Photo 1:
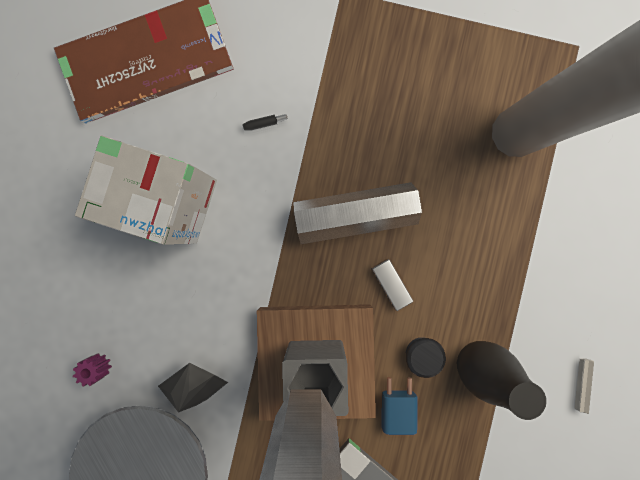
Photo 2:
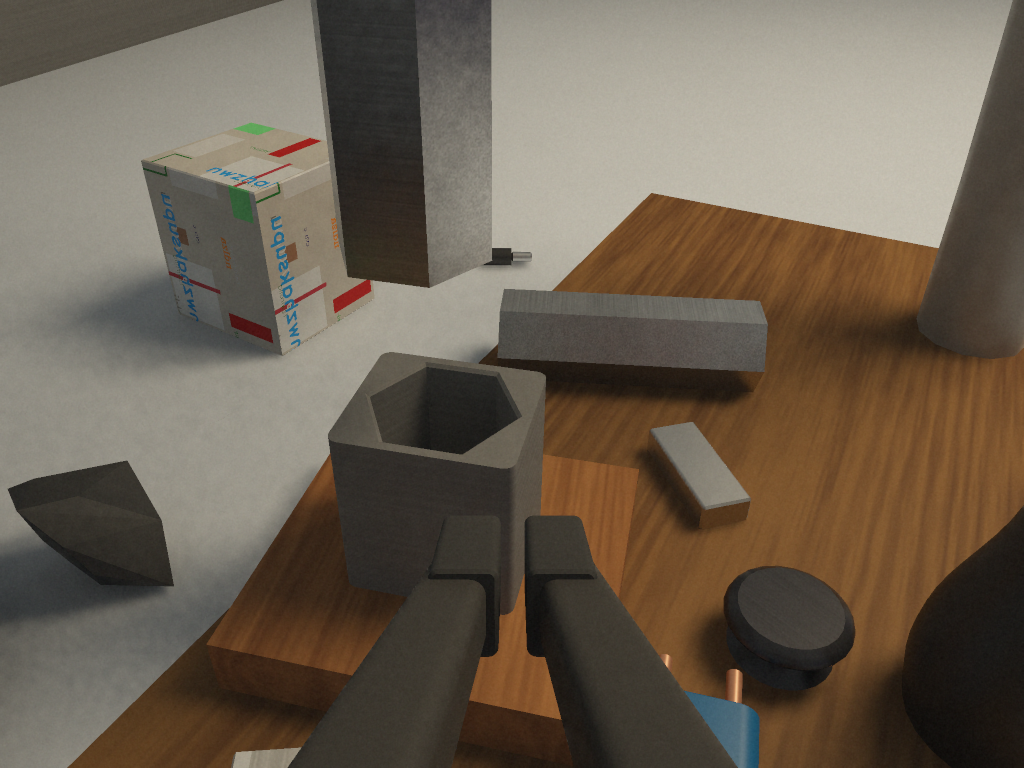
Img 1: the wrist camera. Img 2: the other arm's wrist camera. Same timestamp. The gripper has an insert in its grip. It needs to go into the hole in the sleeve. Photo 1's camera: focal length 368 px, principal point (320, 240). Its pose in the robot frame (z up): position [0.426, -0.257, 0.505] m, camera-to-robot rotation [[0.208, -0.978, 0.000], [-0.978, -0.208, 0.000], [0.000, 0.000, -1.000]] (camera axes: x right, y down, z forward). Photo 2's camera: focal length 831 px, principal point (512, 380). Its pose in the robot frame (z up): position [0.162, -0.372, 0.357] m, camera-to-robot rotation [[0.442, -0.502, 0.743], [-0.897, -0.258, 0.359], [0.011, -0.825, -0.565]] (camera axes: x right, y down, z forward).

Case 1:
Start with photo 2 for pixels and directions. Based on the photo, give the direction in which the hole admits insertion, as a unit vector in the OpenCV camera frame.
[-0.01, 0.83, 0.56]
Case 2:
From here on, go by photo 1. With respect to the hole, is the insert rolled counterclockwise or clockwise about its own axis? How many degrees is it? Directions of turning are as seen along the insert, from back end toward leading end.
1 degree clockwise
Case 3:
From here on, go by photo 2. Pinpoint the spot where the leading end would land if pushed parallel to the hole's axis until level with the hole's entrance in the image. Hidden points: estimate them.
(423, 401)
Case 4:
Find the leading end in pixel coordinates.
(413, 250)
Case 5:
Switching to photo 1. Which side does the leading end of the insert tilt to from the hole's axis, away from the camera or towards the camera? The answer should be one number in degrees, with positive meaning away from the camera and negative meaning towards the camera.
0
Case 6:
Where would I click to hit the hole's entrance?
(315, 388)
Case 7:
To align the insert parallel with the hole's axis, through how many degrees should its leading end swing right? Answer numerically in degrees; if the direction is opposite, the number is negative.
0
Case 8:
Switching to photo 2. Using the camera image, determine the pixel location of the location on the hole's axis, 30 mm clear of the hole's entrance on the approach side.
(438, 306)
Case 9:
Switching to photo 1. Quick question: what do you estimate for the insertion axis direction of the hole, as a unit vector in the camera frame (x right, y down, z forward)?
[0.00, 0.00, 1.00]
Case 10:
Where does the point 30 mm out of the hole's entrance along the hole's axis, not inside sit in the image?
(314, 405)
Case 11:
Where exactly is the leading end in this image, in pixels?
(305, 416)
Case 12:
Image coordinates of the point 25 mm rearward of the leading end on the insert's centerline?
(304, 436)
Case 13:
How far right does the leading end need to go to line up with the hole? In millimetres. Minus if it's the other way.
5.5
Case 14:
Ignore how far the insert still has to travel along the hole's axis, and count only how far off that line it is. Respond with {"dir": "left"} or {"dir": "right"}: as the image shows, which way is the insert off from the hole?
{"dir": "left"}
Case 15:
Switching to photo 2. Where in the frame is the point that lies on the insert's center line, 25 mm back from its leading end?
(407, 147)
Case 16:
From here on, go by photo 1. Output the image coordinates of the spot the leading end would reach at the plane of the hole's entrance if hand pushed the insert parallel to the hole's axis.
(308, 388)
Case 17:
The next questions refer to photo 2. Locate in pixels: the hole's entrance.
(442, 404)
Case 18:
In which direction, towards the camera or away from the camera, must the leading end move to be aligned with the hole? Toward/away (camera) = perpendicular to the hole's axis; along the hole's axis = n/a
Towards
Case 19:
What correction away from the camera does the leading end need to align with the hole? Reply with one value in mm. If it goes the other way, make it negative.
-2.0
